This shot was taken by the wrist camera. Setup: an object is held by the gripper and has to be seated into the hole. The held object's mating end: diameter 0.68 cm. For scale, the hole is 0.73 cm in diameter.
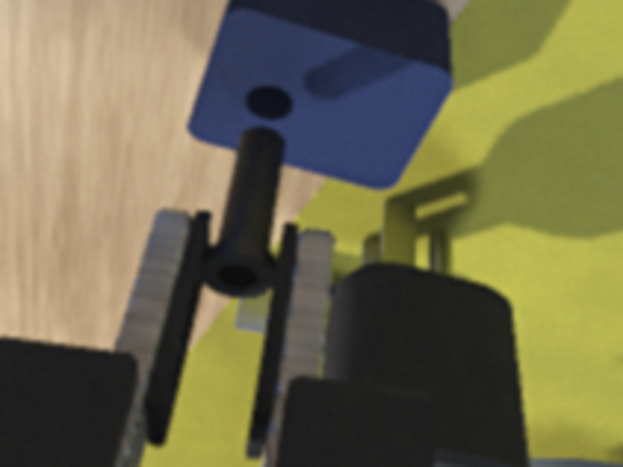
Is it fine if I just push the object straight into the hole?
No. Move the object 1.6 mm towards the camera. Then guide it straight in.
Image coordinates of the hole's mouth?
[269, 103]
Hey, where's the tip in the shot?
[262, 142]
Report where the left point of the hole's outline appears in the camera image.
[245, 98]
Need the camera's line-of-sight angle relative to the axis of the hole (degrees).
47°
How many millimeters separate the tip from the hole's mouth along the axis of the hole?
6.1 mm
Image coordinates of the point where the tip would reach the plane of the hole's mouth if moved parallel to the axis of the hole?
[269, 111]
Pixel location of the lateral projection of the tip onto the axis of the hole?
[262, 134]
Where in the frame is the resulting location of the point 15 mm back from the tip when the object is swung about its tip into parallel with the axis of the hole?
[242, 235]
